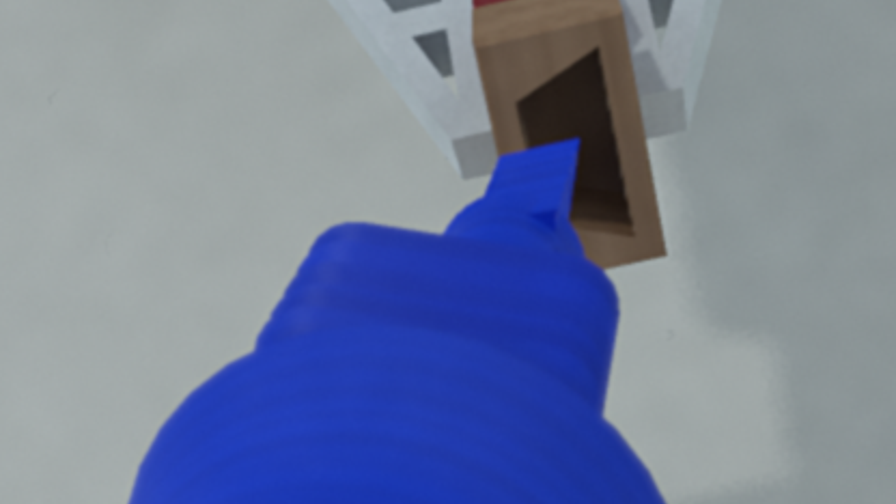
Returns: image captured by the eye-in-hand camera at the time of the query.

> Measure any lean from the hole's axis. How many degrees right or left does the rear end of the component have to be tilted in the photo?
9° right.
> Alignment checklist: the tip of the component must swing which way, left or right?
left
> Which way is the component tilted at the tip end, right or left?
Right
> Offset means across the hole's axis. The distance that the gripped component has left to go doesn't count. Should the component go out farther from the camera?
No
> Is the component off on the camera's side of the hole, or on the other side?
the other side
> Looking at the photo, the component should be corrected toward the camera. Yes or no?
Yes
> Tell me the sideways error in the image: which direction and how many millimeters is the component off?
Left, 4.5 mm
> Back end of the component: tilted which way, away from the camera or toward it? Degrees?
Away from the camera, 2°
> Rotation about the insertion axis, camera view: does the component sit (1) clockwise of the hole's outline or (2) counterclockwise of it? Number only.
1
